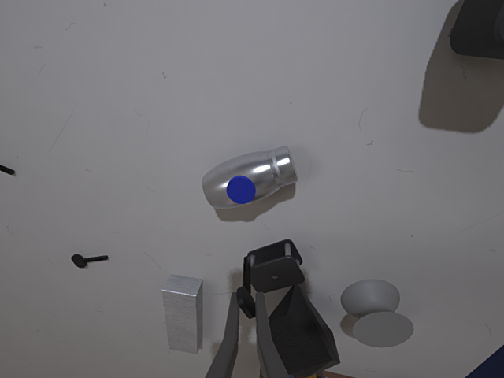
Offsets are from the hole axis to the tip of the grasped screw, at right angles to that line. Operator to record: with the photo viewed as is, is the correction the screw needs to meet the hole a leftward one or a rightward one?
Rightward
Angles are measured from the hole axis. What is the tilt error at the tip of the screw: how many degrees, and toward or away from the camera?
5° away from the camera
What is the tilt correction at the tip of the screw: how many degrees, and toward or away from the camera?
5° toward the camera
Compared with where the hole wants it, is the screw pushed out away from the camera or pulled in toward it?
Pulled in
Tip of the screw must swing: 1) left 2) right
2
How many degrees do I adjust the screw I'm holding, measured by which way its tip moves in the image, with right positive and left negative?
7°
